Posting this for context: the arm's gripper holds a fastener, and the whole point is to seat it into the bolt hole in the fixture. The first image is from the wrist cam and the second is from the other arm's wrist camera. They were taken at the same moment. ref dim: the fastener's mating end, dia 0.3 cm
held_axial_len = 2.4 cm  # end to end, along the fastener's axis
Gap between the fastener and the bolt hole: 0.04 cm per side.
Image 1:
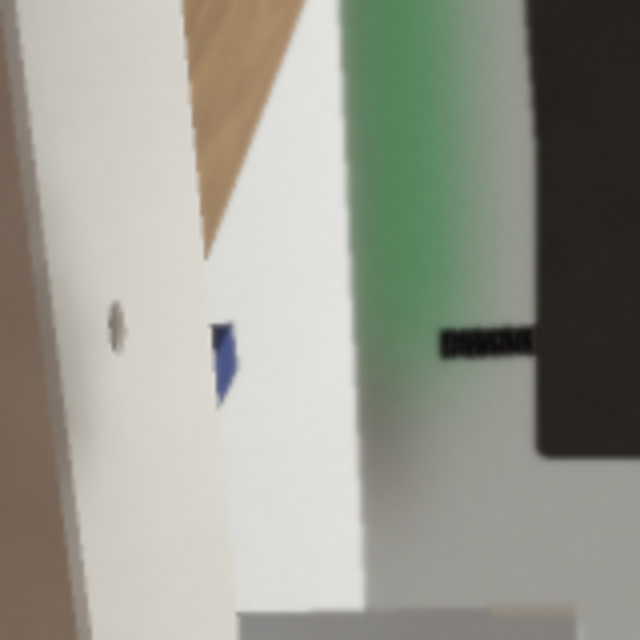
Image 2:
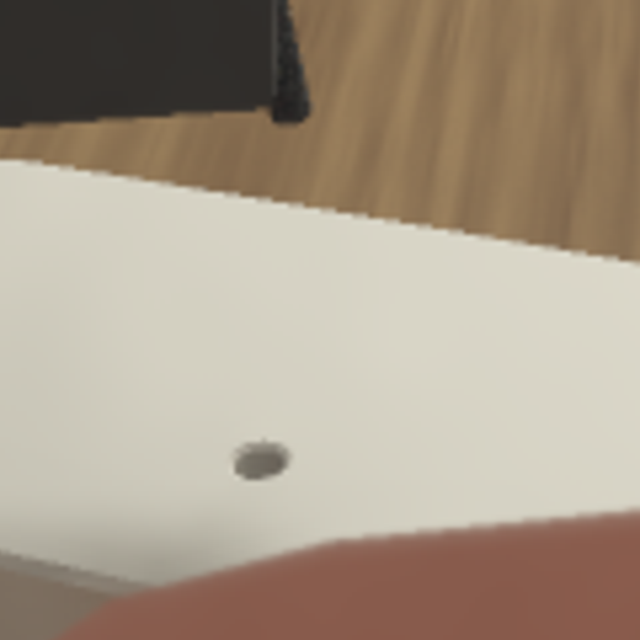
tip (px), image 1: (441, 344)
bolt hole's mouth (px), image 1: (117, 327)
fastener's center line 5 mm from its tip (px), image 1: (497, 342)
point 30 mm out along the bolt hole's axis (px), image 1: (471, 318)
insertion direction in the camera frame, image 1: [-1.00, 0.02, 0.02]
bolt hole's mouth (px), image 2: (259, 460)
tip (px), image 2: (291, 114)
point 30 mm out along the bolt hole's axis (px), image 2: (225, 92)
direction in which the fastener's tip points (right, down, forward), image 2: [0.05, 0.69, 0.72]
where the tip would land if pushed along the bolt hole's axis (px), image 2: (316, 441)
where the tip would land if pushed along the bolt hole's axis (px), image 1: (131, 352)
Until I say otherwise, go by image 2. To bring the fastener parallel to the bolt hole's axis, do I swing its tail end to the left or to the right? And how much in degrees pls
8° right
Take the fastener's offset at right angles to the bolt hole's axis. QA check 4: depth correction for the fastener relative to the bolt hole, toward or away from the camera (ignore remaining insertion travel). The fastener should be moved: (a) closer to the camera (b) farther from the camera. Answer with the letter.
a
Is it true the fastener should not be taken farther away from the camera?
Yes
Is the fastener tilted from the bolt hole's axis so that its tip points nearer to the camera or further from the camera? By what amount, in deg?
8° further
